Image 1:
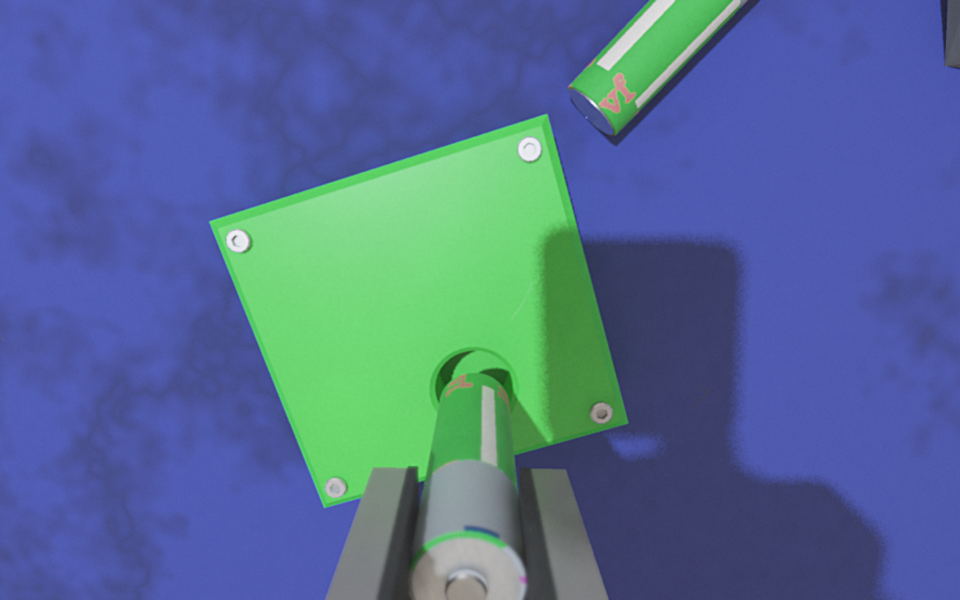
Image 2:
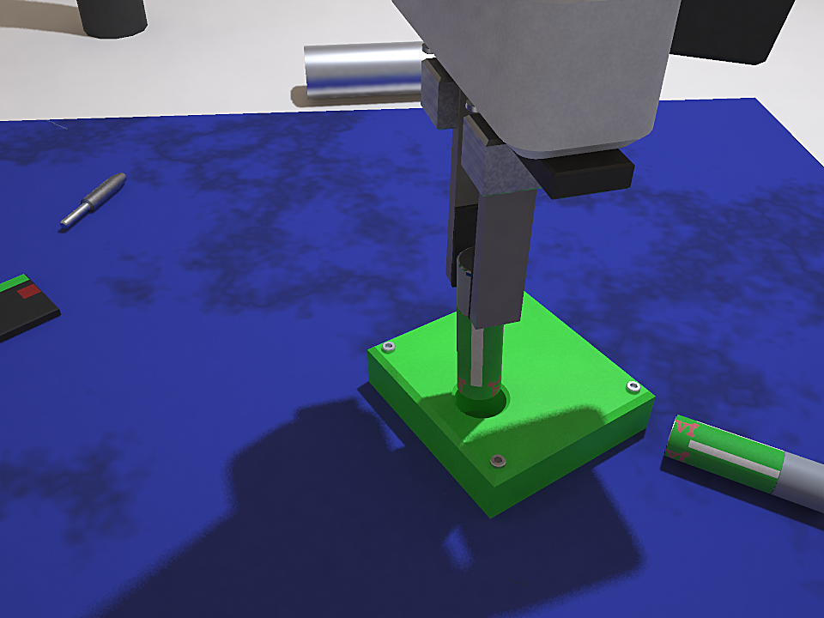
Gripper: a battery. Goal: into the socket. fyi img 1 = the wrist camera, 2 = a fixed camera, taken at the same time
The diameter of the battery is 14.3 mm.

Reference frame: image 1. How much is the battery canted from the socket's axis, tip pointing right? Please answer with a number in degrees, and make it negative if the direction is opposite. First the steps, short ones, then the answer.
Tip at (474, 404)
50 mm back along its center line: (466, 585)
If it were straight, that would be at (475, 568)
The difference has a component of 9.2 px left
At about 8.47 px/mm, that's 9.2 / 8.47 = 1.1 mm
Its tail end leans asin(1.1 / 50) = 1° that way, so its tip points right
=> 1
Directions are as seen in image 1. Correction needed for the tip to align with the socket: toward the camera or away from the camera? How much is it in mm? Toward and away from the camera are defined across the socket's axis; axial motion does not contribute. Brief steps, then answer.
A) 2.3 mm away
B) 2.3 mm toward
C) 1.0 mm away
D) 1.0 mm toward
Image 1: tip at (474, 404), socket at (474, 390)
Image 2: tip at (479, 385), socket at (480, 396)
Let g be the gap along the axis, d the offset away from image 1's camera, and s the offset to the right in image 1
s ≈ 0.0 mm
In image 1 it looks 2.9 mm out along the axis: 0.36 g + 0.93 d = 2.9
In image 2 it looks 3.6 mm out along the axis: 0.7 g - 0.3 d - 0.64 s = 3.6
Solving: g = 5.6 mm, d = 1.0 mm
=> D
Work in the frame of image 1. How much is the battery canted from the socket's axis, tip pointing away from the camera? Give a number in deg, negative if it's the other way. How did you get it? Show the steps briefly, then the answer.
Tip at (474, 404)
50 mm back along its center line: (466, 585)
If it were straight, that would be at (475, 568)
The difference has a component of 16.9 px away from the camera
At about 7.39 px/mm, that's 16.9 / 7.39 = 2.3 mm
Its tail end leans asin(2.3 / 50) = 3° that way, so its tip points toward the camera
=> -3
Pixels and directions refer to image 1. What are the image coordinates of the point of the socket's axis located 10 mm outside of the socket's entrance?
(474, 408)
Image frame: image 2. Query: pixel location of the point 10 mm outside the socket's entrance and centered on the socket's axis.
(482, 374)
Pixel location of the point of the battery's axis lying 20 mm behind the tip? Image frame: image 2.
(480, 338)
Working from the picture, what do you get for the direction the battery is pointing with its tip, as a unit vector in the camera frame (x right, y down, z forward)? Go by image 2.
[0.04, 0.78, 0.63]
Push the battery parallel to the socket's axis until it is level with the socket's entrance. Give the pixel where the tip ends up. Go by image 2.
(477, 397)
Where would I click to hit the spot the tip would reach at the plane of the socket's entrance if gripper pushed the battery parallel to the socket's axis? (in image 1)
(474, 394)
